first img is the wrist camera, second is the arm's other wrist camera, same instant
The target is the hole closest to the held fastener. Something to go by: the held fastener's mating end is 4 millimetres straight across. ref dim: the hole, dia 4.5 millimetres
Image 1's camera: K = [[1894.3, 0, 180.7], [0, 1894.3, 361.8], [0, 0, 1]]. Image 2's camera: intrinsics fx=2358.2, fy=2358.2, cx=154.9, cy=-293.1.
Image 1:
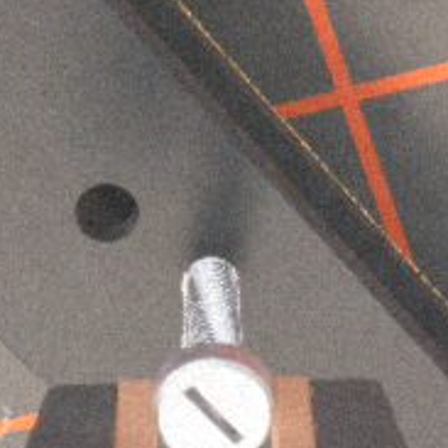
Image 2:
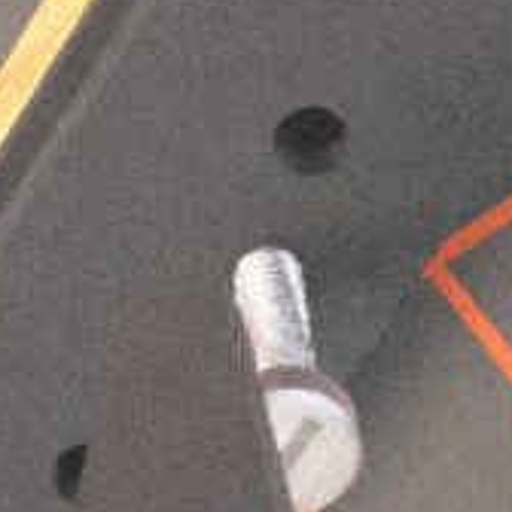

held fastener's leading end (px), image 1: (211, 281)
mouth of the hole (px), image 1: (106, 213)
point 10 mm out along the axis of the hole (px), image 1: (100, 278)
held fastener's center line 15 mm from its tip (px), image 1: (213, 388)
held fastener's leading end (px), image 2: (268, 275)
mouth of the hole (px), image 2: (311, 141)
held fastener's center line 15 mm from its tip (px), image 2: (284, 421)
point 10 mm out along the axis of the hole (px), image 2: (325, 226)
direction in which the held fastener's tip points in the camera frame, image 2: [-0.01, -0.28, 0.96]
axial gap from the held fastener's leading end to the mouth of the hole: 0.4 mm
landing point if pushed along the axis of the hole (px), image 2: (267, 272)
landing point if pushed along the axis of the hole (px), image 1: (211, 278)
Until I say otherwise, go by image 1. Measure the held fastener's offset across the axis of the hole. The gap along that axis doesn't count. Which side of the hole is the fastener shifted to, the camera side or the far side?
The far side, 4.8 mm.
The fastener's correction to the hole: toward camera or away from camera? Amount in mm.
Toward camera, 4.8 mm.
